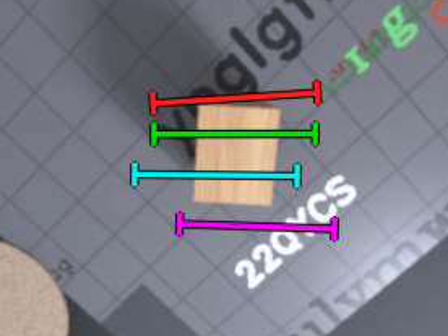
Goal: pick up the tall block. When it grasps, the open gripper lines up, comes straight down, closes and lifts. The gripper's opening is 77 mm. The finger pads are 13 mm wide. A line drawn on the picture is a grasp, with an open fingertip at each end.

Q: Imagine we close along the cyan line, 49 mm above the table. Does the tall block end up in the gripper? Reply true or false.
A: true
